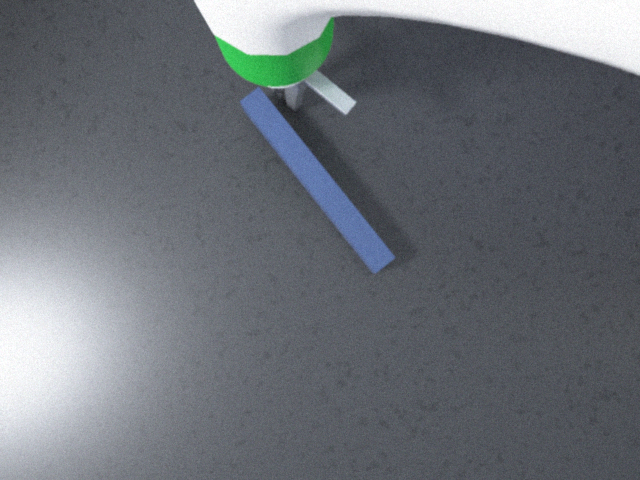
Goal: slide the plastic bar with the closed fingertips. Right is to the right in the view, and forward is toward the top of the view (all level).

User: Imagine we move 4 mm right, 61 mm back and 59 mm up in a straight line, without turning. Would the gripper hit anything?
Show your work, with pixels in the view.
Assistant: Path of the gripper's tip: (288, 98) to (289, 154)
Height above the table: 5 mm to 64 mm
After 24 mm, a finger hits the plastic bar at (273, 105).
Answer: Yes
